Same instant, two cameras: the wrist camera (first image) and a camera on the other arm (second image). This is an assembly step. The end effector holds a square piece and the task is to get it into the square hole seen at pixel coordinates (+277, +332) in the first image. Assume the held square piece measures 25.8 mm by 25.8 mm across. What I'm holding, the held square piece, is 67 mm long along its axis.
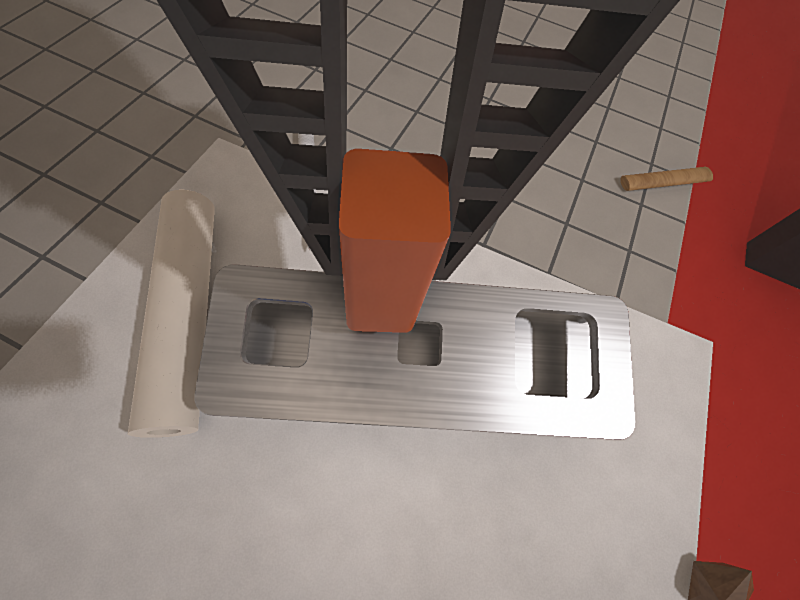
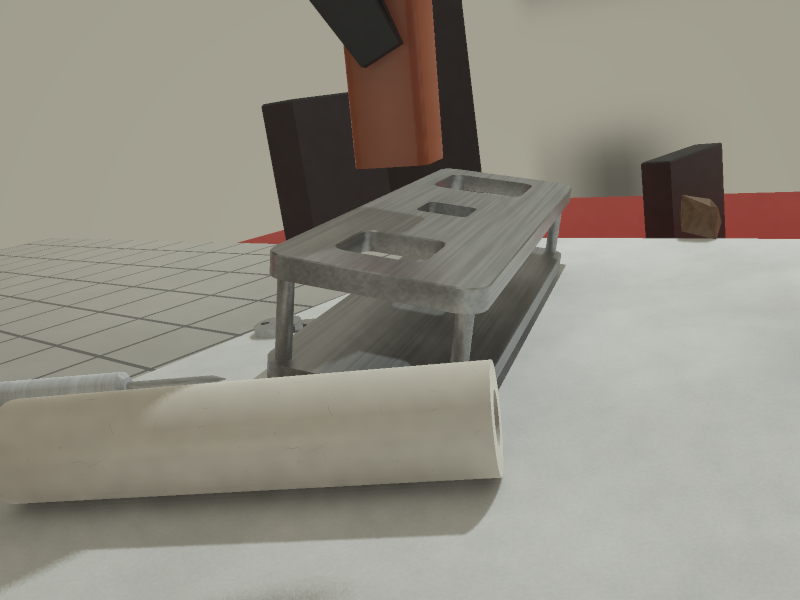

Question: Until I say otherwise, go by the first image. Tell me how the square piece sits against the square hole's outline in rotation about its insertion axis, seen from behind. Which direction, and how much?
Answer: Counterclockwise, 3 degrees

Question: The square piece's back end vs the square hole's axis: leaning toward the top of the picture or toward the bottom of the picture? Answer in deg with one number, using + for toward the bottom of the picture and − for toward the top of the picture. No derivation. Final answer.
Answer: -10

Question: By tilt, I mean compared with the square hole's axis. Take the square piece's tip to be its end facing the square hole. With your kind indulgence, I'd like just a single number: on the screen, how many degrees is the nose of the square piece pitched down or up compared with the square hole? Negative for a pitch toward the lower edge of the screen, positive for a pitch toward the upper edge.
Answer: -10°

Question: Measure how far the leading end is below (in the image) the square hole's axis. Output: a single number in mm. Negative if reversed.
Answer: -11

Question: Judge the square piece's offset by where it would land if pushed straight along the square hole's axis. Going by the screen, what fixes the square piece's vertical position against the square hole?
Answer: Bring it lower
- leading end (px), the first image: (380, 300)
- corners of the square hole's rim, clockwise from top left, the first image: (248, 298), (313, 303), (305, 367), (239, 362)
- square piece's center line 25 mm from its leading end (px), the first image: (384, 272)
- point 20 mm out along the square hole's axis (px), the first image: (265, 325)
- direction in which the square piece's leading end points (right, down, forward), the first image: [-0.10, 0.38, 0.92]
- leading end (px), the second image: (400, 163)
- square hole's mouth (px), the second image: (392, 244)
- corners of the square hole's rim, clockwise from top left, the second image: (331, 247), (366, 228), (448, 242), (421, 263)
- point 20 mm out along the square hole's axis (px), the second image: (397, 178)
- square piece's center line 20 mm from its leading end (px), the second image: (395, 103)
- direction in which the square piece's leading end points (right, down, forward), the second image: [0.09, 0.96, 0.26]
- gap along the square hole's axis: 18 mm
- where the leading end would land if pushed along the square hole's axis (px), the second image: (396, 212)
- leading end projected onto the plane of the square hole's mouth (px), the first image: (379, 308)

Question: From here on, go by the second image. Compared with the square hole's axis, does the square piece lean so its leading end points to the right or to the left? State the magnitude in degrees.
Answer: 10° right

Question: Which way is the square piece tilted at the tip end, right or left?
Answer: Right
